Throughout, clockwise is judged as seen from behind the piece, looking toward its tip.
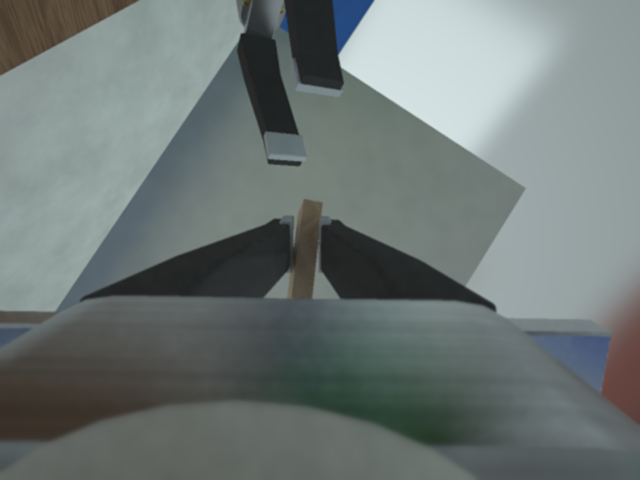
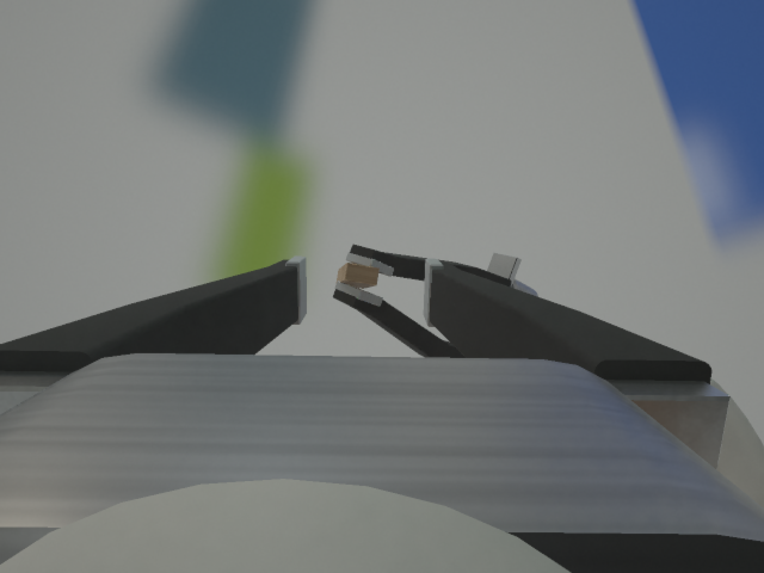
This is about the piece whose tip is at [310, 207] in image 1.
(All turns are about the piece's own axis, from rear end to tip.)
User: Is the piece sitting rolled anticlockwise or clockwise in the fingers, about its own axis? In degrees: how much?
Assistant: clockwise, 11 degrees
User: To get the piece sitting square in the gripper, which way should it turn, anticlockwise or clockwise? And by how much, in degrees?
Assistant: anticlockwise, 11 degrees
